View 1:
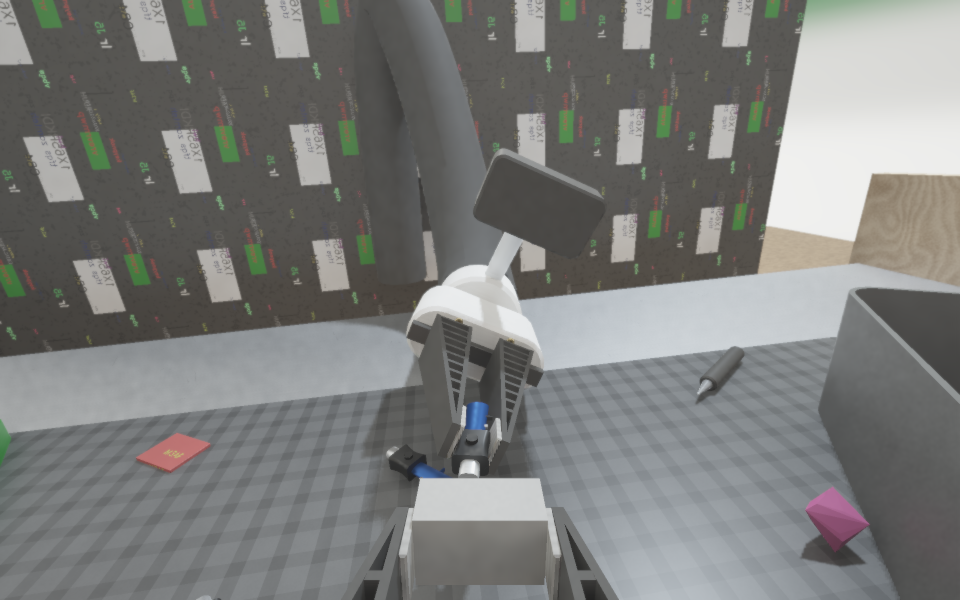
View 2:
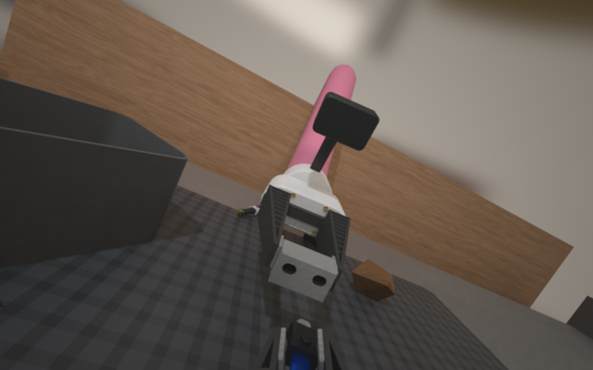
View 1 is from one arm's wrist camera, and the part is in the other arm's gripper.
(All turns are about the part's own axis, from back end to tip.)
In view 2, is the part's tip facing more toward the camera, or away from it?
Away

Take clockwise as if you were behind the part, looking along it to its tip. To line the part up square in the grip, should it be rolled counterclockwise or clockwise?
Counterclockwise
